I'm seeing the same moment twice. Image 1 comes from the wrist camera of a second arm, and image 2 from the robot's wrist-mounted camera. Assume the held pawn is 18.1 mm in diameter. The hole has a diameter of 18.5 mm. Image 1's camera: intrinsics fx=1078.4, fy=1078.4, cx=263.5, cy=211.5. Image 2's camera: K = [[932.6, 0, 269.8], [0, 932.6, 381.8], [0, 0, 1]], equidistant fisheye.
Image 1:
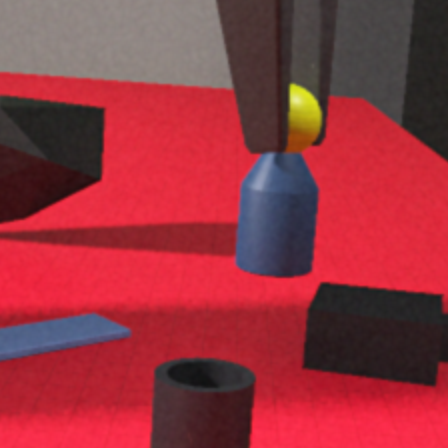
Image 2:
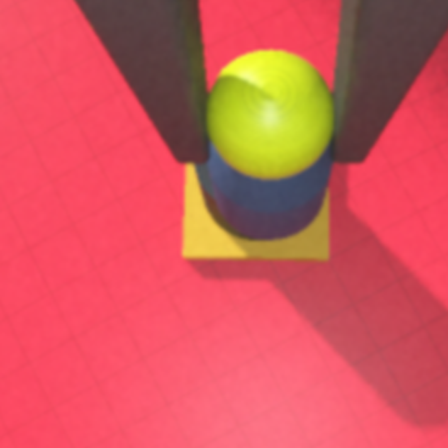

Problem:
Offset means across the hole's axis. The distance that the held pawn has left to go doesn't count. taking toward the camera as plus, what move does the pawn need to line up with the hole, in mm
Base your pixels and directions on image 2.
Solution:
-15 mm
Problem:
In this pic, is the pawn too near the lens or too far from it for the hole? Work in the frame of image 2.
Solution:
Too near
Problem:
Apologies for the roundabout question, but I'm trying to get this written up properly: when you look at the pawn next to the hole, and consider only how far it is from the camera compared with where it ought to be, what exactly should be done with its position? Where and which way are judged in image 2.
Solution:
Move it farther from the camera
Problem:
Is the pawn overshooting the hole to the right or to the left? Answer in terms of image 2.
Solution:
right
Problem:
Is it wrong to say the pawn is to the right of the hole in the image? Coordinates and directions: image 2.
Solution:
No
